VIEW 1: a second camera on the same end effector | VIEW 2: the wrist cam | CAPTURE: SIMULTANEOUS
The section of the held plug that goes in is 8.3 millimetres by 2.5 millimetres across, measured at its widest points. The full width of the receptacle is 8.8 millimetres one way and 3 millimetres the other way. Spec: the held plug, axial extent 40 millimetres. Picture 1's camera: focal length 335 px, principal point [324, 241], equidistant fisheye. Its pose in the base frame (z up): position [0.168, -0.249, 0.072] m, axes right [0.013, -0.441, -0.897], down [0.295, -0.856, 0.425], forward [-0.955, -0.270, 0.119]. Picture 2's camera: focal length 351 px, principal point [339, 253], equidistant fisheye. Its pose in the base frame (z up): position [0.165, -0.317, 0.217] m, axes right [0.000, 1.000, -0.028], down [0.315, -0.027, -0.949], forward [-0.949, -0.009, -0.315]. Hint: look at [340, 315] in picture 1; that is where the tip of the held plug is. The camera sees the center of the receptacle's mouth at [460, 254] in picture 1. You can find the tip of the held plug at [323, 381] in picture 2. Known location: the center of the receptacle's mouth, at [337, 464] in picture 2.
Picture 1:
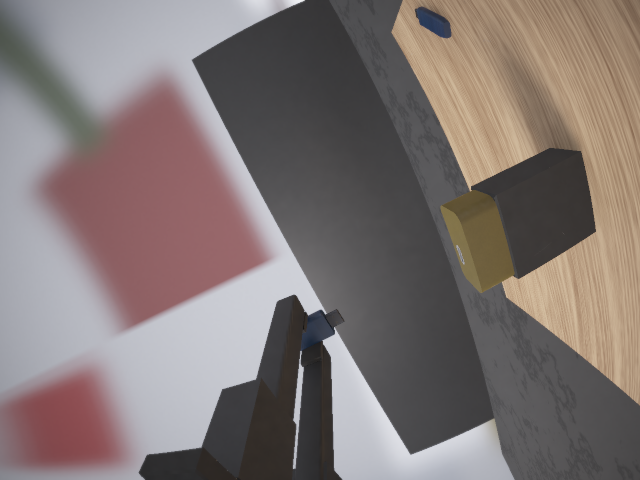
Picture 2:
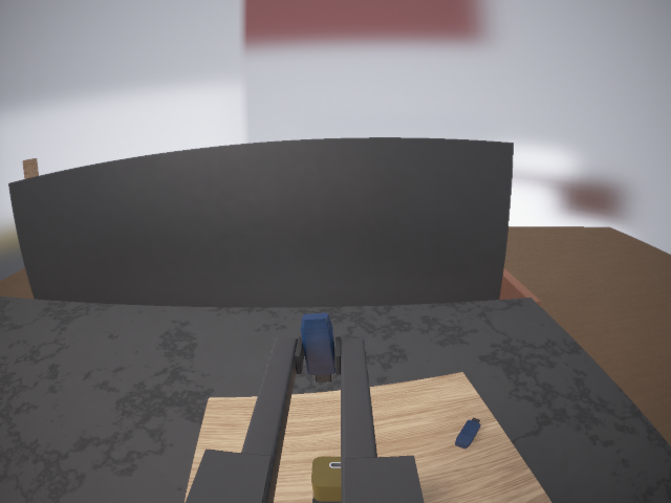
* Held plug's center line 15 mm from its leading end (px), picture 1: [314, 328]
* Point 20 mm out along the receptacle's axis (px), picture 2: [336, 444]
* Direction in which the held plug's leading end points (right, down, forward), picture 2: [0.08, 0.93, 0.35]
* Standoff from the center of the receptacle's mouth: 65.1 mm
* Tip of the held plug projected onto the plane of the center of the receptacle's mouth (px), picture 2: [329, 458]
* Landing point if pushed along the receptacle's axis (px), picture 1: [459, 259]
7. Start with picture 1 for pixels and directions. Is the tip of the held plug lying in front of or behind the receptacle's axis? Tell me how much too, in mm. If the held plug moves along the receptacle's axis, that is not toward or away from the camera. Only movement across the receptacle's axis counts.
7.6 mm behind
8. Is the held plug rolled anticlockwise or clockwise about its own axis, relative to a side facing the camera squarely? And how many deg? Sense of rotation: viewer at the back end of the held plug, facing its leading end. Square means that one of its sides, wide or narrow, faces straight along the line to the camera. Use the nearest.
Unclear from this view: probably between 37° clockwise and 9° clockwise. A closer look or another angle would help.
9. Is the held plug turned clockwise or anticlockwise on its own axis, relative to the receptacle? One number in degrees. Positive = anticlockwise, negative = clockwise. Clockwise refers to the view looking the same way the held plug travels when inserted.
0
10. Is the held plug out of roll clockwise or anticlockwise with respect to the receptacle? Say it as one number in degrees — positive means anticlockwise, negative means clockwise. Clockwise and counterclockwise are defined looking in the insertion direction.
0
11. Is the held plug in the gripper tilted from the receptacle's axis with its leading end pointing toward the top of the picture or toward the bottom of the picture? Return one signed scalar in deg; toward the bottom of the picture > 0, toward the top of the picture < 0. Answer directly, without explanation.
-4
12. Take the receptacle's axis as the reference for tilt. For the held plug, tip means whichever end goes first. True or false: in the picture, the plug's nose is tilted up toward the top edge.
True
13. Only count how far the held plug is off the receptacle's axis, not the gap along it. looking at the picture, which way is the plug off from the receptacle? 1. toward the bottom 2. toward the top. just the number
1
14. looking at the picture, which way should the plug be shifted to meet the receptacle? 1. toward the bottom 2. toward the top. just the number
2
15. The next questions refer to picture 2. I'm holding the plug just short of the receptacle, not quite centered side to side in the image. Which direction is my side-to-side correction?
Rightward.
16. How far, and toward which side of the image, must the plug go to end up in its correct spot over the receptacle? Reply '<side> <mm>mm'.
right 4.9mm
